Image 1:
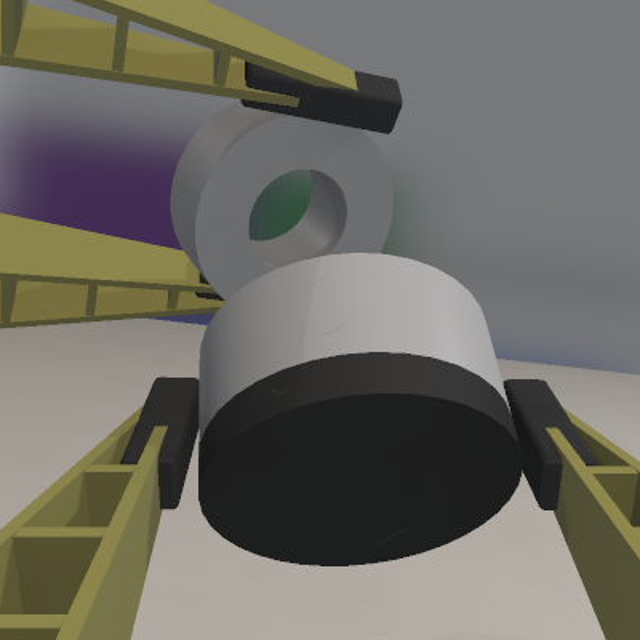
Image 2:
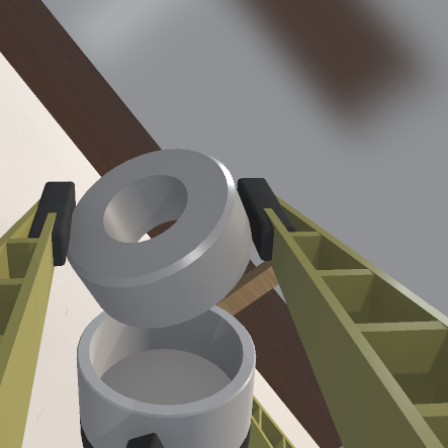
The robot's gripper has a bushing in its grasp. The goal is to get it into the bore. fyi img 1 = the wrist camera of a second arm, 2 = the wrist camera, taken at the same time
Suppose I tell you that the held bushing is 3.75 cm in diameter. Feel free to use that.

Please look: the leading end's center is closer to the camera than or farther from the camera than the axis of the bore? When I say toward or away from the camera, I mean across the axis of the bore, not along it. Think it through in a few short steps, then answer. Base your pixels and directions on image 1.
Image 1: leading end at [299, 221], bore at [344, 355]
Image 2: leading end at [169, 251], bore at [166, 345]
Let g be the gap along the axis, d the offset away from image 1's camera, and s the offset to the right in image 1
s ≈ -4.9 mm
In image 1 it looks 23.9 mm out along the axis: 0.77 g - 0.63 d - 0.01 s = 23.9
In image 2 it looks 0.4 mm across the axis (right is positive): -0.96 d + 0.26 s = 0.4
Solving: g = 29.5 mm, d = -1.7 mm
Answer: Closer
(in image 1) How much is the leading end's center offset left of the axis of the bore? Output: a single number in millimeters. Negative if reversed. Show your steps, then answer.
Leading end at [299, 221], bore at [344, 355]
Gap along the axis ≈ 29.4 mm
Pushed straight in, it lands at [311, 351]
Its miss has a component of 32.1 px left
Scale that way ≈ 6.58 px/mm
Offset = 32.1 / 6.58 = 4.9 mm
Answer: 4.9
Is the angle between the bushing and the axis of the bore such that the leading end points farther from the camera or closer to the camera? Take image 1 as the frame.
Closer
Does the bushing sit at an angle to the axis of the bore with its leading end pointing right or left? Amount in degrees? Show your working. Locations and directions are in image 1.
Leading end at [299, 221]
10 mm back along its center line: [276, 202]
If it were straight, that would be at [295, 184]
The difference has a component of 21.0 px left
At about 5.54 px/mm, that's 21.0 / 5.54 = 3.8 mm
Its rear end leans asin(3.8 / 10) = 22° that way, so its leading end points right
Answer: 22 degrees right
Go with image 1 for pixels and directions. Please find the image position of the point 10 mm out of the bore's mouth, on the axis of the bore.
[338, 307]
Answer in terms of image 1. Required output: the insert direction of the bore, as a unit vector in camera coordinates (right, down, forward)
[0.09, 0.76, -0.64]
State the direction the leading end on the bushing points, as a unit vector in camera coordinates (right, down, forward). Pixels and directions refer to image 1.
[0.44, 0.47, -0.76]
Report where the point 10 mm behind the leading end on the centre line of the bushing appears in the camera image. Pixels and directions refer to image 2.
[152, 221]
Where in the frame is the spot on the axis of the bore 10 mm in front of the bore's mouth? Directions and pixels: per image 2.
[166, 311]
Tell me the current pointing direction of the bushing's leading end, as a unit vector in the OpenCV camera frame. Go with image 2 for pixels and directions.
[0.36, 0.74, 0.57]
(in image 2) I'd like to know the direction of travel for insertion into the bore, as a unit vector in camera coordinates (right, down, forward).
[0.00, 0.94, 0.34]
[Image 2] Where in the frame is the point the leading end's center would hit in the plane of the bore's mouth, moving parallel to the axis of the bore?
[167, 360]
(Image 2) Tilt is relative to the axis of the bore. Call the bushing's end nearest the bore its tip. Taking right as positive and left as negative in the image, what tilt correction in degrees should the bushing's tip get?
-21°
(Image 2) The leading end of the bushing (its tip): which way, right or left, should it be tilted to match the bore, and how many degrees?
Left, 21°
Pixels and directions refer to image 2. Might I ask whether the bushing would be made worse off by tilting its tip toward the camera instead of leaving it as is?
No
